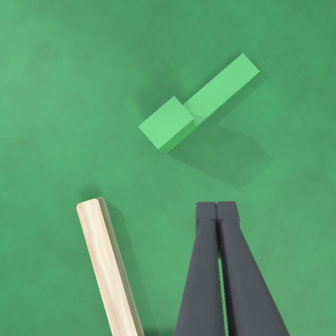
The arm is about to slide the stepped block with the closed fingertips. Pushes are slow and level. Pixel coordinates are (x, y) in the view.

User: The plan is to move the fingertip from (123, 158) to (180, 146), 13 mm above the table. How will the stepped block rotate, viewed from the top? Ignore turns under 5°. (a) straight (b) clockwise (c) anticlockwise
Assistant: c
